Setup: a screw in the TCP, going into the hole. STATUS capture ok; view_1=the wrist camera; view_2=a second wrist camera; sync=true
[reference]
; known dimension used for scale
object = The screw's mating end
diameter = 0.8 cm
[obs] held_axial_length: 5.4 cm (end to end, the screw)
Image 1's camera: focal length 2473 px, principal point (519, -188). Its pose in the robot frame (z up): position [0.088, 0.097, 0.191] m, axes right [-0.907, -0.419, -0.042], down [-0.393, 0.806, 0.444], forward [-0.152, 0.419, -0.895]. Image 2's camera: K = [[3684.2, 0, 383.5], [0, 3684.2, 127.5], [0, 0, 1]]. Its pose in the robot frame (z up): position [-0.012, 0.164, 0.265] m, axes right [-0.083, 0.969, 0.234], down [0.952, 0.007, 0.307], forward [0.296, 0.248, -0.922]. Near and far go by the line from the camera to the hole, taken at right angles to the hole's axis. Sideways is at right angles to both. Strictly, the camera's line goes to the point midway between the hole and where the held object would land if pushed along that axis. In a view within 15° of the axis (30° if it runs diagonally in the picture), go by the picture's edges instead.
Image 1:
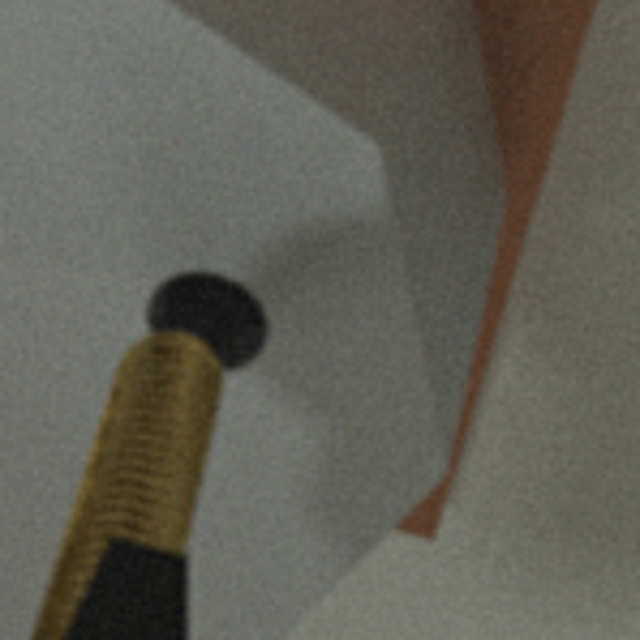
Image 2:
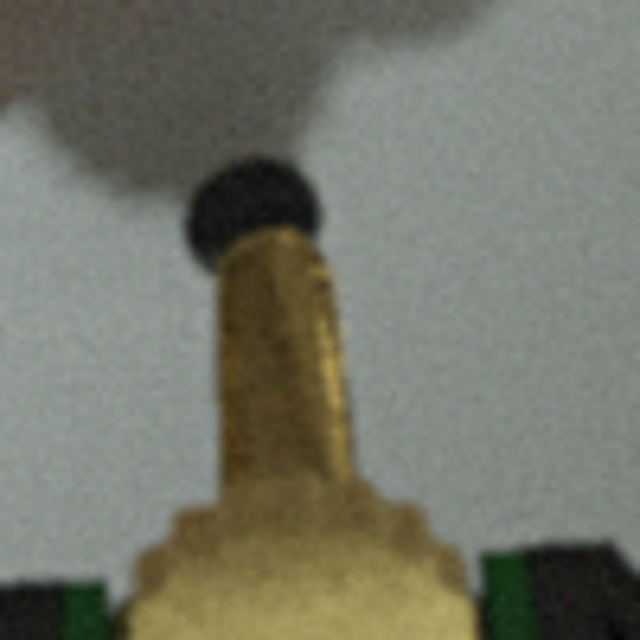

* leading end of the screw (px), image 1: (170, 377)
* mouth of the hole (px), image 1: (207, 322)
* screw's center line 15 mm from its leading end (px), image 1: (140, 489)
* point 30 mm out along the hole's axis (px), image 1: (98, 605)
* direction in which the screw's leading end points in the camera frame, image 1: [0.00, -0.28, 0.96]
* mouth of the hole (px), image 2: (253, 223)
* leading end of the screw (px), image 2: (274, 285)
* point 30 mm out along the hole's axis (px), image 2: (361, 432)
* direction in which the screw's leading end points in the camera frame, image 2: [-0.05, -0.34, 0.94]
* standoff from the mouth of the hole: 0.7 cm
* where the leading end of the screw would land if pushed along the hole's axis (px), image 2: (250, 237)
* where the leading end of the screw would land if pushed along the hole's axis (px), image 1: (194, 315)
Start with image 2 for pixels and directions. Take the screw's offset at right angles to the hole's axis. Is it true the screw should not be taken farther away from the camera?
Yes
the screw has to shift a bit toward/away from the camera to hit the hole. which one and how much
toward, 1 mm
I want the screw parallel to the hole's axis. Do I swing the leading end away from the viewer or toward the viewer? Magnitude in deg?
7.6° toward
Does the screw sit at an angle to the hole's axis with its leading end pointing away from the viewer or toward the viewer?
away
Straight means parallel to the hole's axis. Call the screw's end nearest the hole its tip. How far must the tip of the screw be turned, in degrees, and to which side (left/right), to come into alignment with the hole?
8.5 degrees, left
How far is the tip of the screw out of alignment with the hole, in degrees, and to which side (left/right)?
8.5 degrees, right
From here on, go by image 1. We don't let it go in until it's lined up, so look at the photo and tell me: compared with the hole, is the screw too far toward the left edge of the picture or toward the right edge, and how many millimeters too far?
Toward the left edge, 1 mm
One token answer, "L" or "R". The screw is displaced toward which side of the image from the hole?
L
